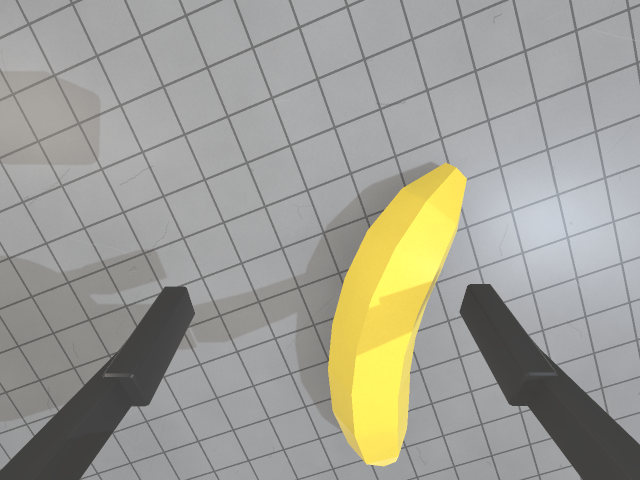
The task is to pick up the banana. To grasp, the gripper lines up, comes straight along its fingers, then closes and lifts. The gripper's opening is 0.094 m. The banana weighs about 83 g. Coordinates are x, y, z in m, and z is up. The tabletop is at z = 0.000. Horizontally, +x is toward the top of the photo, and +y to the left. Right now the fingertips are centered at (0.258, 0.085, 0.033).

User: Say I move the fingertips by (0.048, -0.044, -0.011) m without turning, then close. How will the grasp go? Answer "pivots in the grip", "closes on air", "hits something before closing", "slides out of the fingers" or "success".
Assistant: closes on air
